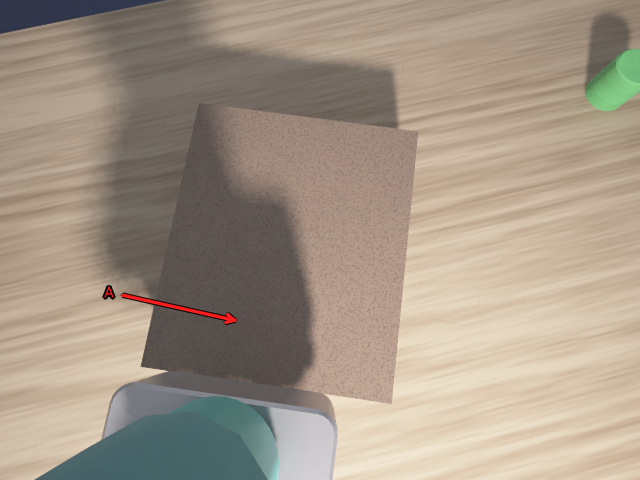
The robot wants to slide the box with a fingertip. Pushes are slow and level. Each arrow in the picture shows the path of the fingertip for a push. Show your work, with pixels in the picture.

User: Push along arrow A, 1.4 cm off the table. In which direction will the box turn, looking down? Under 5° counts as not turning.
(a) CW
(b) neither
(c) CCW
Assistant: Center of mass: [290, 249]
Path: [123, 295] to [234, 320]
Looking along the push, its line passes 6.0 cm right of the center of mass.
Pushing on the right turns it counterclockwise.
Answer: c
